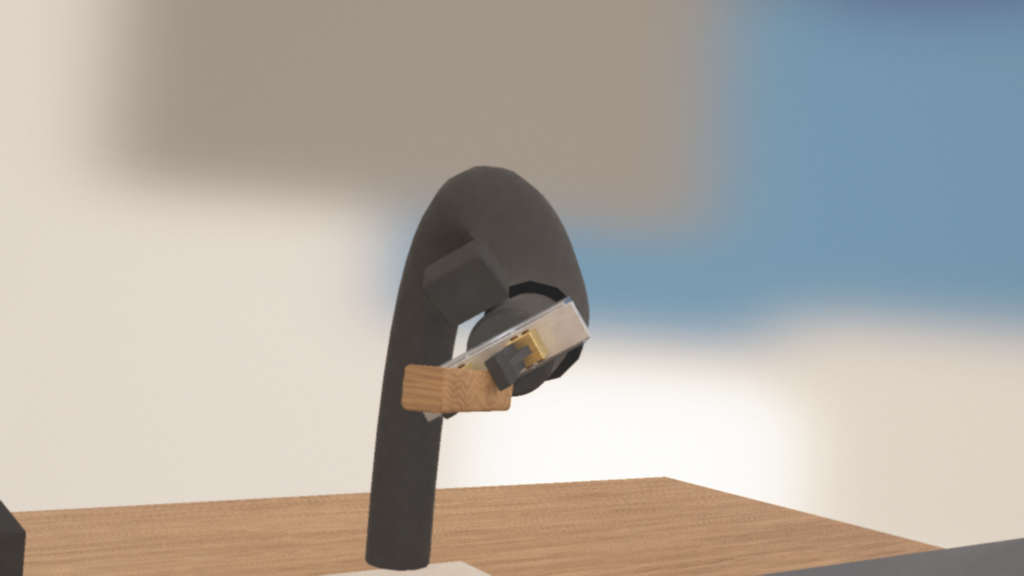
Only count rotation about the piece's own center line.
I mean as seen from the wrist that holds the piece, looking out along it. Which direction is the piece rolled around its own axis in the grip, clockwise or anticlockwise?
anticlockwise
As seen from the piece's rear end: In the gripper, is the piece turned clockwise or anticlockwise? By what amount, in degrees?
31.7° anticlockwise
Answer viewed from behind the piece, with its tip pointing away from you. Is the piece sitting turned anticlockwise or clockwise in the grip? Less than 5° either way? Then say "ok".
anticlockwise
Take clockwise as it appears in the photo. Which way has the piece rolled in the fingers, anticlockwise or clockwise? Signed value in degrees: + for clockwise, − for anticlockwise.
31.7
